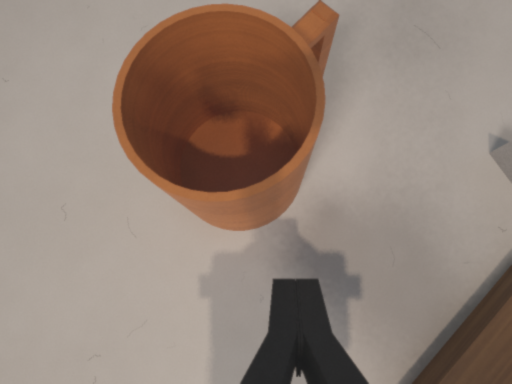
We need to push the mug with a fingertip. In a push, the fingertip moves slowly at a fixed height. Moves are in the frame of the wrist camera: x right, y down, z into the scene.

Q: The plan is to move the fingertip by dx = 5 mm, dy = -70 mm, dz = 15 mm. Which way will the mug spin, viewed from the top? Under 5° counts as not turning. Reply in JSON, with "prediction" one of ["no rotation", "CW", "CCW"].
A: {"prediction": "CCW"}

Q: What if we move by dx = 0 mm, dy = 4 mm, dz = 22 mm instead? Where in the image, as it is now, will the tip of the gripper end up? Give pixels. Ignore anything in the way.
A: (289, 291)

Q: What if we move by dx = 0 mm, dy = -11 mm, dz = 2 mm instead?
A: (294, 267)

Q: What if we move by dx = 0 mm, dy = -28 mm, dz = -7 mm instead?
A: (296, 231)

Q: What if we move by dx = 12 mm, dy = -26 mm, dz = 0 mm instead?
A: (323, 233)
